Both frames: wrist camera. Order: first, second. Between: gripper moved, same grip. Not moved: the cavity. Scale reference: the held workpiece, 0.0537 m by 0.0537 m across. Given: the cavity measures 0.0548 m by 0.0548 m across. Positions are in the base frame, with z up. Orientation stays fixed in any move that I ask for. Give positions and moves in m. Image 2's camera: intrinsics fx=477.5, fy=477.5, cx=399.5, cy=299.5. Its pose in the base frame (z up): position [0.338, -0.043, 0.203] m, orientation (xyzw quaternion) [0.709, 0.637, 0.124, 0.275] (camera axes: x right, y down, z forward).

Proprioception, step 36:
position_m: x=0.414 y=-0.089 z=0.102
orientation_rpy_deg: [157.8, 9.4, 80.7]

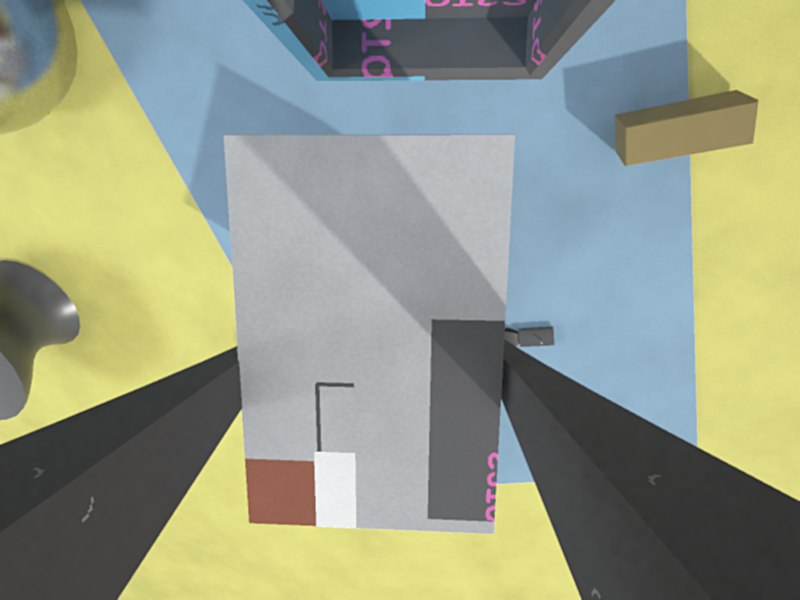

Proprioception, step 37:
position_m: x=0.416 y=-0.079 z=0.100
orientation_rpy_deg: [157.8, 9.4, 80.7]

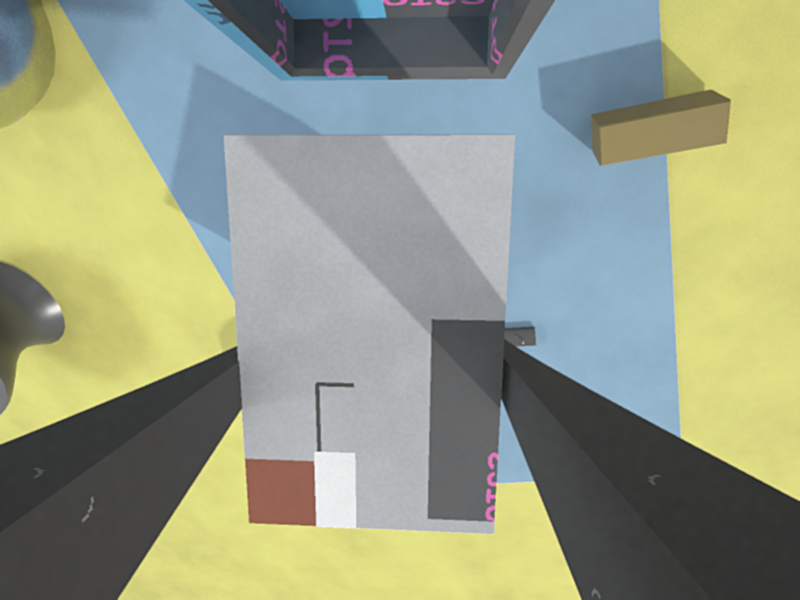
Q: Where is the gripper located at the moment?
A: x=0.416 y=-0.079 z=0.100

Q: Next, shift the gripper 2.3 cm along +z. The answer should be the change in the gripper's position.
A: x=0.000 y=0.000 z=0.023

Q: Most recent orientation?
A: [157.8, 9.4, 80.7]

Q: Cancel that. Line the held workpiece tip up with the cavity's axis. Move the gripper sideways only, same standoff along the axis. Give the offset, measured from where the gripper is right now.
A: x=0.000 y=0.000 z=0.000
